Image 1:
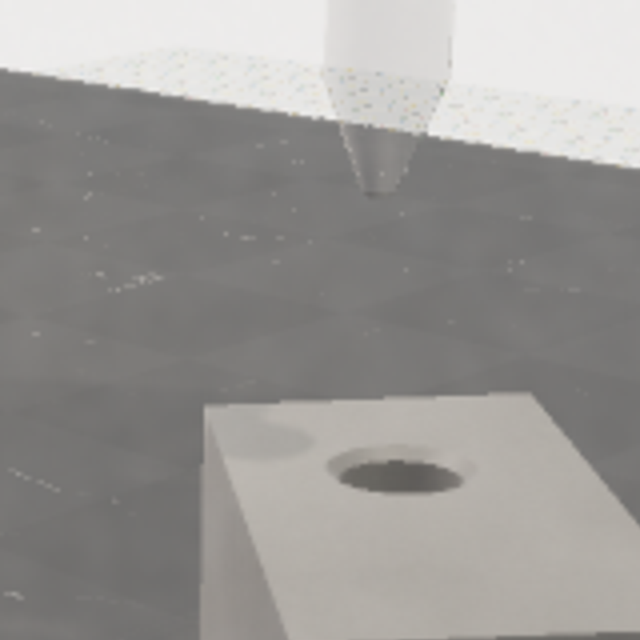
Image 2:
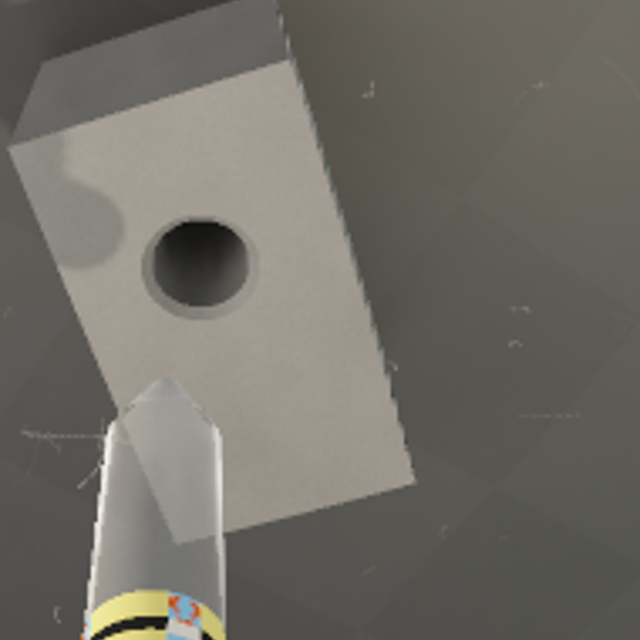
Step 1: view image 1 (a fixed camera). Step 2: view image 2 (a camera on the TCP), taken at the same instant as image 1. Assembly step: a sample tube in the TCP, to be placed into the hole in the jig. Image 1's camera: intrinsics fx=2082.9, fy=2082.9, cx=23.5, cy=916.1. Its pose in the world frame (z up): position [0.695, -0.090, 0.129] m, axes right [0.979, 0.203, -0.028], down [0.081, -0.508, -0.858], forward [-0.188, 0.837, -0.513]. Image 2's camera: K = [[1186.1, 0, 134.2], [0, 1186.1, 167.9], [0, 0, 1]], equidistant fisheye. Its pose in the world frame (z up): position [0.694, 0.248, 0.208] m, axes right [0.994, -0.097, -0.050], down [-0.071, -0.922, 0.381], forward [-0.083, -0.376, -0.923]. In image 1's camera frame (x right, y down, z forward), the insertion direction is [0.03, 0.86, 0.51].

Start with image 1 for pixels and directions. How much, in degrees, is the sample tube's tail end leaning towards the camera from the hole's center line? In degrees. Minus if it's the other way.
1
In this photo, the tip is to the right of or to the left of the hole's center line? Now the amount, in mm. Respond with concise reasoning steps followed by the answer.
Tip at [379, 194], hole at [401, 468]
Gap along the axis ≈ 32.7 mm
Pushed straight in, it lands at [363, 469]
Its miss has a component of 38.1 px to the left
Scale that way ≈ 8.2 px/mm
Offset = 38.1 / 8.2 = 4.6 mm
=> left, 4.6 mm
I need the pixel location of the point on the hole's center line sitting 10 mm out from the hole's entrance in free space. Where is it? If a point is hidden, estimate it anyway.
[407, 388]
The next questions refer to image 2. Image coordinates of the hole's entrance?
[200, 269]
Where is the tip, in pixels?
[166, 388]
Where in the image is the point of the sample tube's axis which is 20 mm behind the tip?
[161, 481]
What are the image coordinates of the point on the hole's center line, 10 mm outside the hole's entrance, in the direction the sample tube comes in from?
[200, 299]
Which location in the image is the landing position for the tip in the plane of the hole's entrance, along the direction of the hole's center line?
[171, 274]
